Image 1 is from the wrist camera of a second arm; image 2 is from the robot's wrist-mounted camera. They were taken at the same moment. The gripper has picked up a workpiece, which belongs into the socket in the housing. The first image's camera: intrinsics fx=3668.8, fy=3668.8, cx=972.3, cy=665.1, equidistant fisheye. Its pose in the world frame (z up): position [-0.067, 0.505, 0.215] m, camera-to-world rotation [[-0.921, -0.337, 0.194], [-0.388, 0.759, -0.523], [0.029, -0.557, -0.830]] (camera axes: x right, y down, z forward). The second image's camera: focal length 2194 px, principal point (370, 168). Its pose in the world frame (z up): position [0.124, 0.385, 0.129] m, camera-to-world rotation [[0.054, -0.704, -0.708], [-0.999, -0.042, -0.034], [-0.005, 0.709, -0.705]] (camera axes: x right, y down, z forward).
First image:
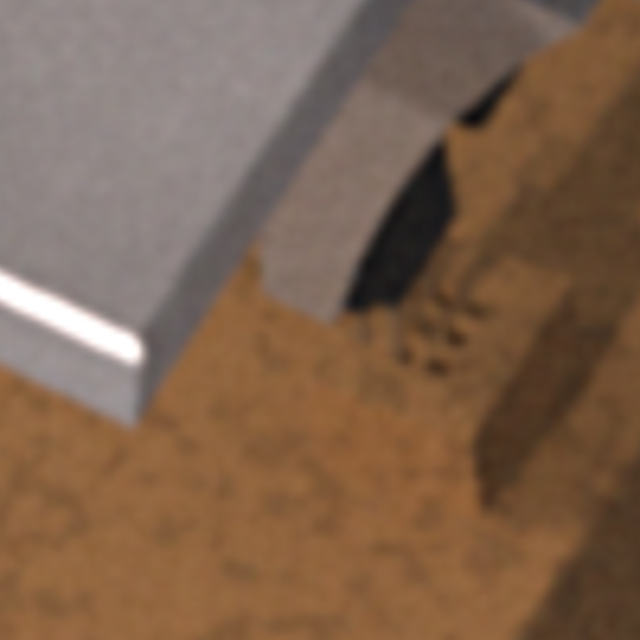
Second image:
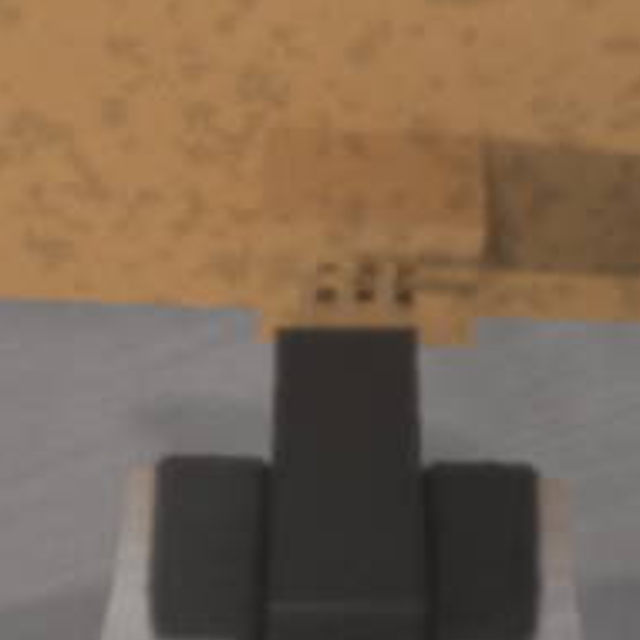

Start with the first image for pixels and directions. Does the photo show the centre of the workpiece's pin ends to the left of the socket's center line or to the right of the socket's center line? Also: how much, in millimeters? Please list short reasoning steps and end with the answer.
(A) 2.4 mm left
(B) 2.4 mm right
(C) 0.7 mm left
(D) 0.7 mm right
Tip at (400, 318), socket at (440, 329)
Gap along the axis ≈ 2.0 mm
Pushed straight in, it lands at (403, 338)
Its miss has a component of 37.4 px to the left
Scale that way ≈ 15.57 px/mm
Offset = 37.4 / 15.57 = 2.4 mm
Final answer: A
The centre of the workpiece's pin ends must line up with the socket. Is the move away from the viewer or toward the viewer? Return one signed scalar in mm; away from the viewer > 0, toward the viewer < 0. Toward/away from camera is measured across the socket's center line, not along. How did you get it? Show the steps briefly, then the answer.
The first image: tip at (400, 318), socket at (440, 329)
The second image: tip at (345, 287), socket at (367, 285)
Let g be the gap along the axis, d the offset away from the first image's camera, and s the offset to the right in the first image
s ≈ -2.4 mm
In the first image it looks 1.1 mm out along the axis: 0.64 g + 0.77 d + 0.01 s = 1.1
In the second image it looks 0.2 mm out along the axis: 0.75 g - 0.35 d + 0.57 s = 0.2
Solving: g = 2.0 mm, d = -0.2 mm
Final answer: 0.2
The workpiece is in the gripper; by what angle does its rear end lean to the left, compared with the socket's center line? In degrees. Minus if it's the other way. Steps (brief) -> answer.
Tip at (400, 318)
10 mm back along its center line: (378, 211)
If it were straight, that would be at (385, 216)
The difference has a component of 6.8 px to the left
At about 16.21 px/mm, that's 6.8 / 16.21 = 0.4 mm
Its rear end leans asin(0.4 / 10) = 2° that way, so its tip points to the right
Final answer: 2
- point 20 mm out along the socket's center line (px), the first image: (411, 119)
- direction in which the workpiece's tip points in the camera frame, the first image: [0.02, 0.59, 0.81]
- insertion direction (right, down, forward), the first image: [-0.03, 0.56, 0.83]
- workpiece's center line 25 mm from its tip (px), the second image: (346, 605)
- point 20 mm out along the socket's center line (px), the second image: (365, 538)
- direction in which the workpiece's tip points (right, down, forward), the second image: [-0.01, -0.67, 0.75]
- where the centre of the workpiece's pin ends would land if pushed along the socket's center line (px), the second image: (345, 265)
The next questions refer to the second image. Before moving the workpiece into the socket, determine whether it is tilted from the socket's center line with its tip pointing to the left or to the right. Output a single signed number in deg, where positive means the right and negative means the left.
-1
